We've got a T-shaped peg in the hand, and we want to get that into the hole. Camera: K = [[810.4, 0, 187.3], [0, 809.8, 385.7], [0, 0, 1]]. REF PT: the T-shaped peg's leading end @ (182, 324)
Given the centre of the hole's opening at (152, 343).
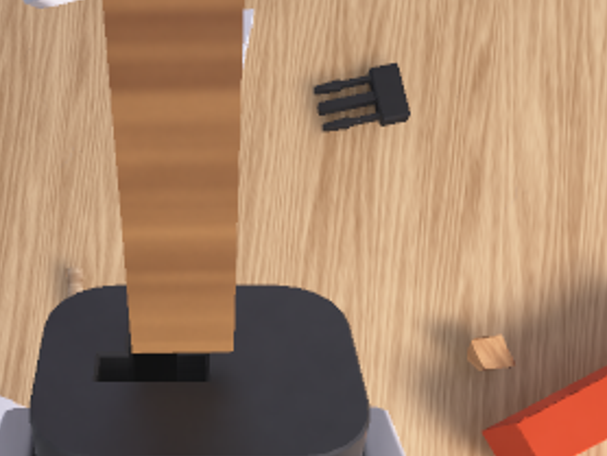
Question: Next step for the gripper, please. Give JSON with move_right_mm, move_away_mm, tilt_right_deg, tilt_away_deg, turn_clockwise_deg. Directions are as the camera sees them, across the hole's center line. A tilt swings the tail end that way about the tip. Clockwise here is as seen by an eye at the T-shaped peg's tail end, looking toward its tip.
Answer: {"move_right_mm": -3.8, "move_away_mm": -0.8, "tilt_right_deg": 1, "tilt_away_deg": 1, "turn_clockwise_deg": 0}
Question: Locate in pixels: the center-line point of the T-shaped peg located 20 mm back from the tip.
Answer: (179, 179)
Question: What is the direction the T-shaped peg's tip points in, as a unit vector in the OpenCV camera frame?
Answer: [0.02, 0.72, 0.69]
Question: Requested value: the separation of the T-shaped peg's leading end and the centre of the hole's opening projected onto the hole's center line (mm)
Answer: 2.4 mm
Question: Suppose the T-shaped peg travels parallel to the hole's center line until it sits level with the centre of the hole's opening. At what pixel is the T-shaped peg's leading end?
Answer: (182, 339)
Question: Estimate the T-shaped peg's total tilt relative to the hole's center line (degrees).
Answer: 2 deg
